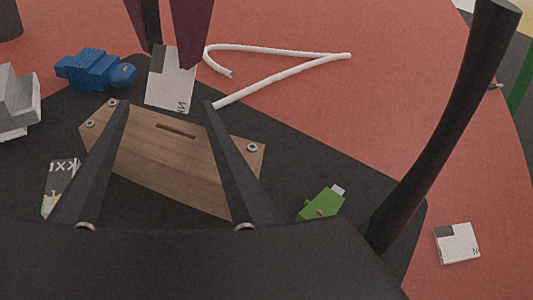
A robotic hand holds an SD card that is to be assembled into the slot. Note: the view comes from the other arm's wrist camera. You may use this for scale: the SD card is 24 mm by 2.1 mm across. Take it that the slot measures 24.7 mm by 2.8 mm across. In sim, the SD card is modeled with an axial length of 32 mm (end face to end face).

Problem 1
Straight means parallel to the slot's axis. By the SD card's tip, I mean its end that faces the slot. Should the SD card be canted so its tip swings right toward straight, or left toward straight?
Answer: Right
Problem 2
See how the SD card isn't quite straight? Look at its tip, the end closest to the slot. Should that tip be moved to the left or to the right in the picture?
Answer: Right
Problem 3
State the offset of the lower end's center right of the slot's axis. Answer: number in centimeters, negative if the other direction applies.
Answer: -0.3
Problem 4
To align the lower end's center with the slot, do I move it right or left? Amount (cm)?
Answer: 0.3 cm right
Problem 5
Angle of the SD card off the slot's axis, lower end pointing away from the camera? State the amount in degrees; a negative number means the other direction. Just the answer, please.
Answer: -27
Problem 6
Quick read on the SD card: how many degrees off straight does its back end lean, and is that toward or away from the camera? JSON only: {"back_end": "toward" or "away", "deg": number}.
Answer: {"back_end": "away", "deg": 27}
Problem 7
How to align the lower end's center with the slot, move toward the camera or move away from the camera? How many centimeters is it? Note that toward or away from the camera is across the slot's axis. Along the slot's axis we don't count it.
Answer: 0.1 cm away
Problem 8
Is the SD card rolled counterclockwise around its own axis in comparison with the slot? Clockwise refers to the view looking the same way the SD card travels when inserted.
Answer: yes
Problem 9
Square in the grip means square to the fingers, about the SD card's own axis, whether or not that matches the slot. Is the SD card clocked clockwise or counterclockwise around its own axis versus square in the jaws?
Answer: counterclockwise
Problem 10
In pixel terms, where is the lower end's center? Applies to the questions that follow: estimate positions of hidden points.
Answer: (165, 108)
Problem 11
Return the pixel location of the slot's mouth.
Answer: (174, 130)
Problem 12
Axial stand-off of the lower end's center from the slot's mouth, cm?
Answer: 1.7 cm
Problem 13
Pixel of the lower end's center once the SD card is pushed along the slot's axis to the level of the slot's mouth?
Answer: (168, 132)
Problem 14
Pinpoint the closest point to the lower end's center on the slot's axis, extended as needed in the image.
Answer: (172, 106)
